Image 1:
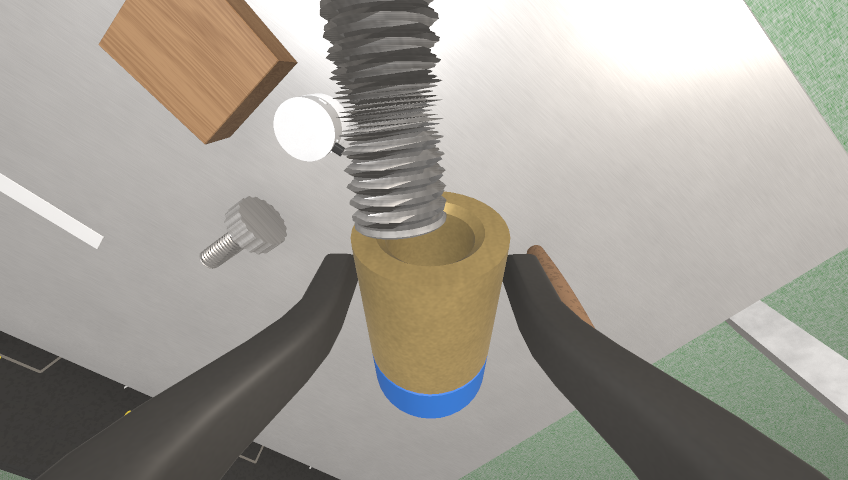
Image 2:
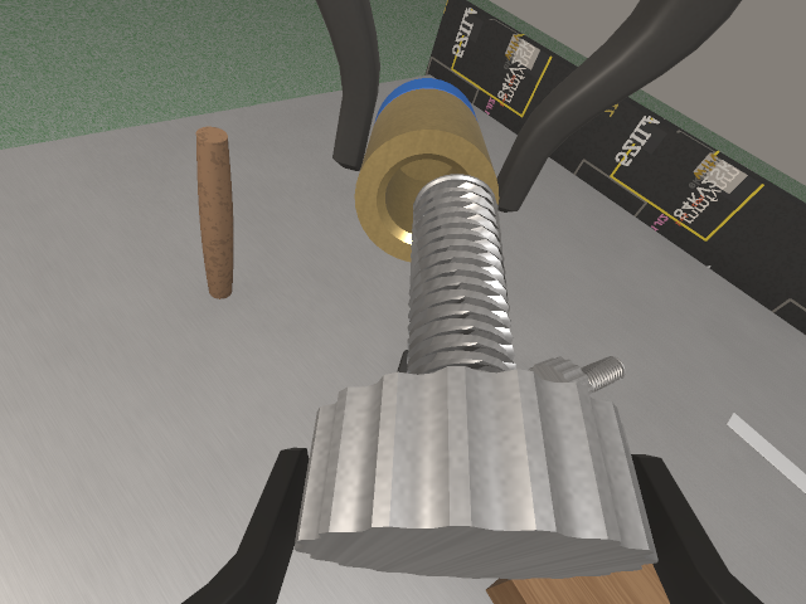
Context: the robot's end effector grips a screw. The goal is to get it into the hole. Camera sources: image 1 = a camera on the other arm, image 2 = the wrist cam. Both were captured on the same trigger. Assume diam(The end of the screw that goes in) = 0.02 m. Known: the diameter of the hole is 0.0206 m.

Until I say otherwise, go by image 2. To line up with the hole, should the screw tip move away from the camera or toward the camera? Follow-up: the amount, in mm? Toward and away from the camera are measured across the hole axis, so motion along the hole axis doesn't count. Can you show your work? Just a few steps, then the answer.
Image 2: tip at x=454, y=205, hole at x=426, y=203
Image 1: tip at x=400, y=223, hole at x=429, y=229
Let g be the gap along the axis, d the offset away from image 2's camera, and s the offset to the right in image 2
s ≈ 6.8 mm
In image 2 it looks 0.8 mm out along the axis: 0.42 g + 0.9 d - 0.06 s = 0.8
In image 1 it looks 1.3 mm out along the axis: 0.81 g + 0.54 d - 0.22 s = 1.3
Solving: g = 3.7 mm, d = -0.4 mm
Answer: Away, 0.4 mm
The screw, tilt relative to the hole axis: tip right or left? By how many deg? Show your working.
Tip at x=454, y=205
50 mm back along its center line: x=461, y=403
If it were straight, that would be at x=473, y=353
The difference has a component of 13.2 px left
At about 6.31 px/mm, that's 13.2 / 6.31 = 2.1 mm
Its tail end leans asin(2.1 / 50) = 2° that way, so its tip points right
Answer: Right, 2°
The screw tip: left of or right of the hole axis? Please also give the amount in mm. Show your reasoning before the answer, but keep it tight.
Tip at x=454, y=205, hole at x=426, y=203
Gap along the axis ≈ 3.7 mm
Pushed straight in, it lands at x=453, y=199
Its miss has a component of 27.8 px right
Scale that way ≈ 4.1 px/mm
Offset = 27.8 / 4.1 = 6.8 mm
Answer: Right, 6.8 mm
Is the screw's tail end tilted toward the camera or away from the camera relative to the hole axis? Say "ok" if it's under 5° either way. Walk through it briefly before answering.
If it were straight, the screw would be seen about 26° from end-on
It's seen about 41° from end-on
Its tail end leans 41 - 26 = 15° away from the camera, so its tip points toward the camera
Answer: Away
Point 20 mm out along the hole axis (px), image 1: x=430, y=142
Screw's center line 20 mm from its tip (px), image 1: x=390, y=122
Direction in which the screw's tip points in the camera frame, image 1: [0.07, 0.92, 0.38]
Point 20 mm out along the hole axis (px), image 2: x=426, y=244
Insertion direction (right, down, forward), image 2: [0.04, -0.61, 0.79]
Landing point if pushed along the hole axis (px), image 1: x=401, y=236
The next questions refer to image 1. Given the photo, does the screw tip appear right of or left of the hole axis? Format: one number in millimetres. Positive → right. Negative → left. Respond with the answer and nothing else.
-6.3
